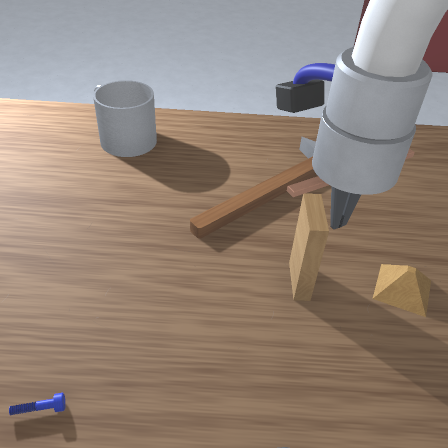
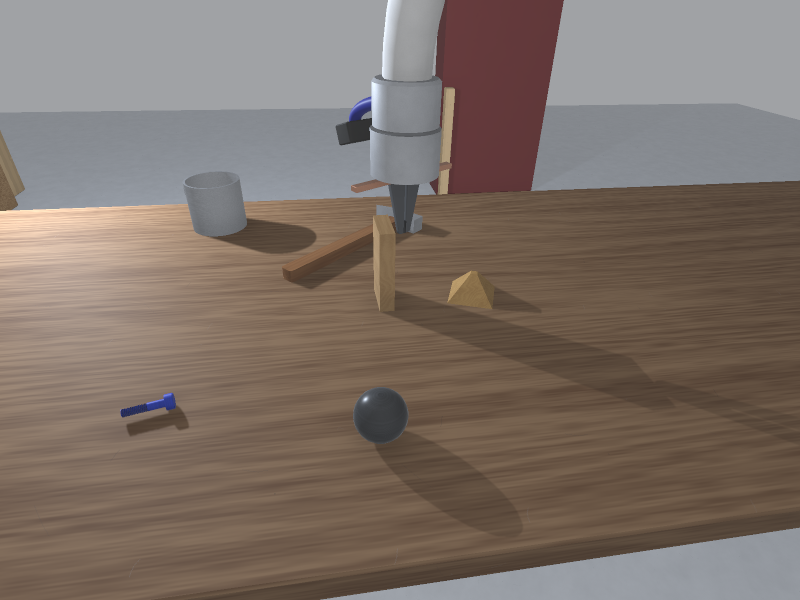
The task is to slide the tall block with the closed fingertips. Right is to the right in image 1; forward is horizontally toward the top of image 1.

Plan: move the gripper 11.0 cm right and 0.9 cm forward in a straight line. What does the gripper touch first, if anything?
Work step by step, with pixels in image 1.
Path of the gripper's tip: (338, 226) to (447, 223)
Height above the table: 9.9 cm to 9.9 cm
Nothing is in the way.
Answer: Nothing
